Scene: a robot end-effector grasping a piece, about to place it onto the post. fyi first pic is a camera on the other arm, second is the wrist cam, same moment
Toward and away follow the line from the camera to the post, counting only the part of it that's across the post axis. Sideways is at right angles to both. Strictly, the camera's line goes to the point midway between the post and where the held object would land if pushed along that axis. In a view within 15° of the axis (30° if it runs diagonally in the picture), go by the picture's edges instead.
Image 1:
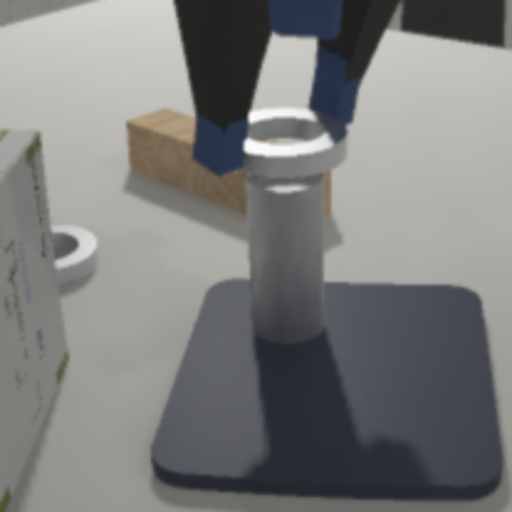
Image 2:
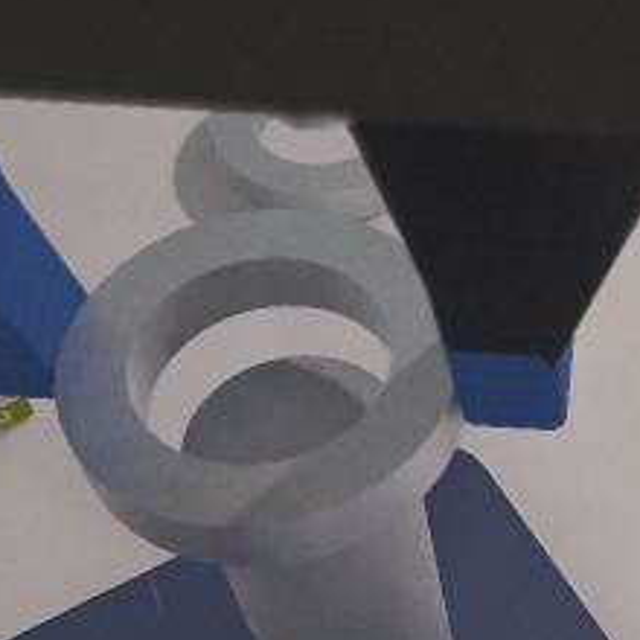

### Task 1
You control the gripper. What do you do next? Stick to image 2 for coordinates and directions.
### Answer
It's lined up and straight, so slide it straight on.
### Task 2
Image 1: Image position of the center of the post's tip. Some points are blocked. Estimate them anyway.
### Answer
(284, 175)
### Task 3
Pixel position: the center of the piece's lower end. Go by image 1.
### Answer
(283, 153)
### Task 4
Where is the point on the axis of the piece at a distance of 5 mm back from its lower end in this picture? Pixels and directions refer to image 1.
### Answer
(283, 134)
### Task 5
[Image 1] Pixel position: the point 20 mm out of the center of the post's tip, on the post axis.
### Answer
(283, 96)
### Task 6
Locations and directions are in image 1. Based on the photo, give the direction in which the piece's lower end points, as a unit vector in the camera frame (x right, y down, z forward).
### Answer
[0.00, 0.95, 0.32]
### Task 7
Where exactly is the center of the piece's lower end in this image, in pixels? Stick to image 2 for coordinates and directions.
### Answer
(275, 403)
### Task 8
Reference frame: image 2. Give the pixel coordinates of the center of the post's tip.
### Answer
(294, 444)
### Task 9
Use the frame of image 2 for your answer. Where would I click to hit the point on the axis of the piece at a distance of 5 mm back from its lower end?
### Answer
(263, 364)
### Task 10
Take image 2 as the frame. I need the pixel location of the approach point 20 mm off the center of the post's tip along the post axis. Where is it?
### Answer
(243, 283)
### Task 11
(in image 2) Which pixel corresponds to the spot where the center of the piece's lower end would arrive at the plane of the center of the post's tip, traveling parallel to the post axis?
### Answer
(289, 445)
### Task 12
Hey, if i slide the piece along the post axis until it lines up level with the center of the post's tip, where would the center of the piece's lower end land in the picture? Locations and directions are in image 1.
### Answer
(284, 176)
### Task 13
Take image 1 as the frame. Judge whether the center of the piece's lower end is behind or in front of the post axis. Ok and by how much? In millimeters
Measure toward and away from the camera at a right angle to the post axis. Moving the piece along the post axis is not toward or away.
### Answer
In front, 0.4 mm
